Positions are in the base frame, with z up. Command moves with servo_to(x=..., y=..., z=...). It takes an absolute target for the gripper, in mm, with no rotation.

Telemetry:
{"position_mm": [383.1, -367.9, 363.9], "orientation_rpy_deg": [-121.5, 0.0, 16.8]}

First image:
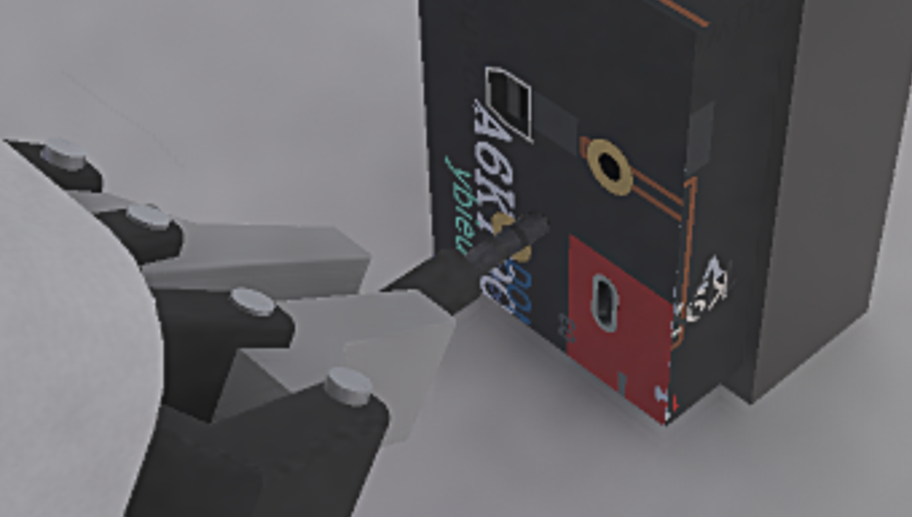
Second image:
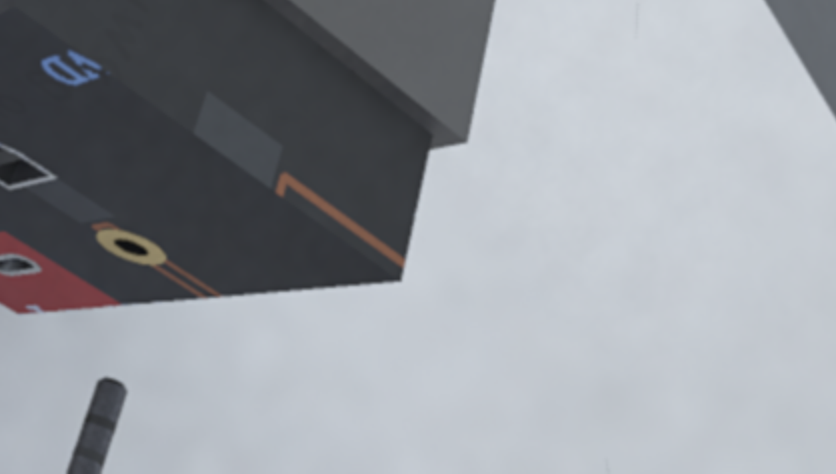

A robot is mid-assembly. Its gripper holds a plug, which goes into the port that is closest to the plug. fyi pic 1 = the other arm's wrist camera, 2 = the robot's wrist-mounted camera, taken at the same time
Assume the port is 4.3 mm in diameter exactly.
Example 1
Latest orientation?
[-121.5, 0.0, 16.8]

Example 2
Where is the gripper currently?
[383.1, -367.9, 363.9]
